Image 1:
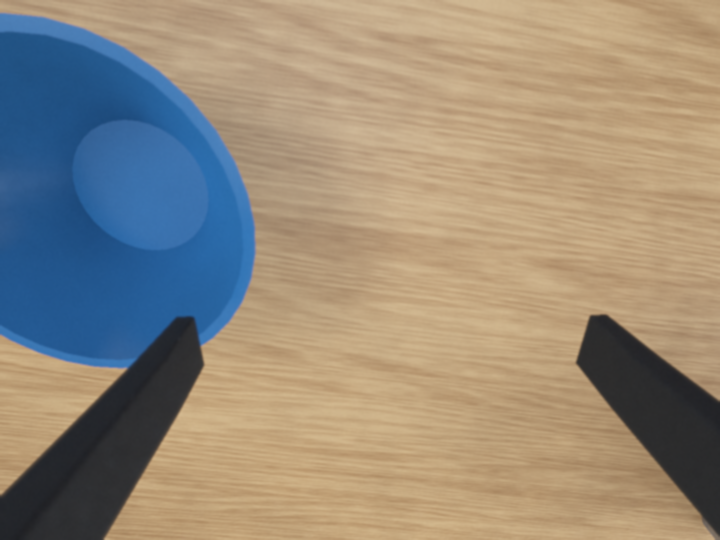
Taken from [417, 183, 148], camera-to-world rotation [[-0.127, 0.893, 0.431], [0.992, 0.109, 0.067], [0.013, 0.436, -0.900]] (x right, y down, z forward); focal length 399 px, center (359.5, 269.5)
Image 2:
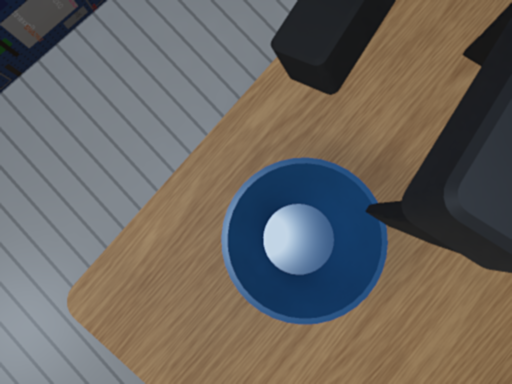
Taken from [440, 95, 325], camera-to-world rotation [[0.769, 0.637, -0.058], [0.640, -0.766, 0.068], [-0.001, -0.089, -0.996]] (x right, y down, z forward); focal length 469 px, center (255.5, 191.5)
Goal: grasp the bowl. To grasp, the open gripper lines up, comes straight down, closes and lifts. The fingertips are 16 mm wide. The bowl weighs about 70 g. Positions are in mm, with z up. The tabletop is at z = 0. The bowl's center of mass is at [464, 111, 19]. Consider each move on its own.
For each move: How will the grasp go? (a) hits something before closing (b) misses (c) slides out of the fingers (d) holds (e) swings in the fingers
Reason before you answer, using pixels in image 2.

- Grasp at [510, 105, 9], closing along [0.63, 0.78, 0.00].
Open fingertips: [271, 306] and [423, 275]
Their height above the table: 9 mm
Way in: a finger hits the bowl at [262, 304].
Answer: a

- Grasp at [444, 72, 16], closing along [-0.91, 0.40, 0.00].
Open fingertips: [203, 195] and [273, 338]
Their height above the table: 16 mm
Way in: clear.
The fingers overlap it by 27 mm from their tips.
They meet a corner or a slope.
That's too steep for friction to hold.
Answer: c

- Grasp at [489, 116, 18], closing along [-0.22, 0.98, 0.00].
Open fingertips: [299, 331] and [369, 188]
Their height above the table: 18 mm
Way in: clear.
The fingers overlap it by 25 mm from their tips.
Width at the pads: 89 mm
Once gripped, the pads press on it about 20° from head-on.
Weight: about 70 g
Center of mass: [300, 239], 26 mm horizontally from the middle of where it's gripped
The pads can hold that.
Answer: d
